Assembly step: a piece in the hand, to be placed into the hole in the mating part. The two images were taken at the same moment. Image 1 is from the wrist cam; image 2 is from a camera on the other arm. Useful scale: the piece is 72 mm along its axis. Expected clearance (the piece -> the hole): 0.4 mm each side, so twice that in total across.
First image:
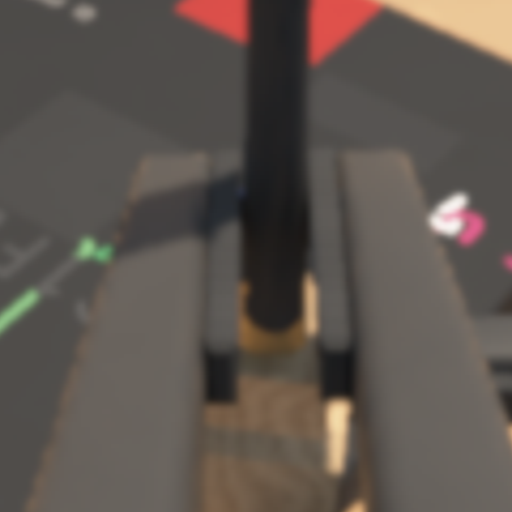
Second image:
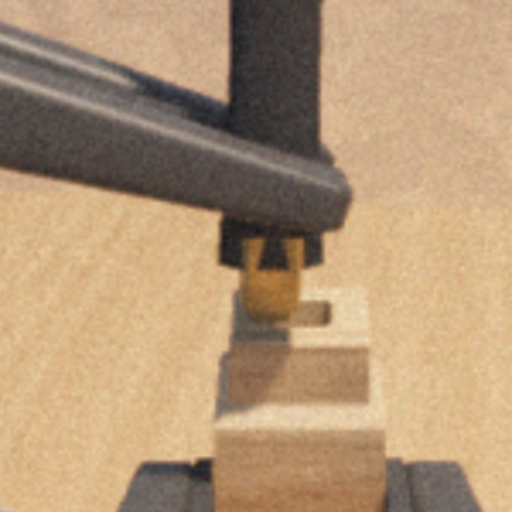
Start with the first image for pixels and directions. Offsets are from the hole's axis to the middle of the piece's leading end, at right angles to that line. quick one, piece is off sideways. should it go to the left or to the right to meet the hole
to the left
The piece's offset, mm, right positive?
1.2 mm
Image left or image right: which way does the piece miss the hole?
Image right
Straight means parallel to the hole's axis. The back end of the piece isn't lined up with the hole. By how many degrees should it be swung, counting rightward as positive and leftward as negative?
+4.2°
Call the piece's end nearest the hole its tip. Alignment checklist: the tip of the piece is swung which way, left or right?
right
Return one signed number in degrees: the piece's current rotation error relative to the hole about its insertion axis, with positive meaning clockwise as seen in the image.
-6.6
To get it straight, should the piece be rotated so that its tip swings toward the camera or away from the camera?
Away from the camera
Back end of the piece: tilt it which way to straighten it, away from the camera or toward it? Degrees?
Toward the camera, 1.8°
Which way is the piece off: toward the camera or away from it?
Toward the camera, 2.8 mm.
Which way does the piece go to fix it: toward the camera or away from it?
Away from the camera, 2.8 mm.
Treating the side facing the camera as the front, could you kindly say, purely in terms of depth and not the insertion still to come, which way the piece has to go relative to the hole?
Toward the back
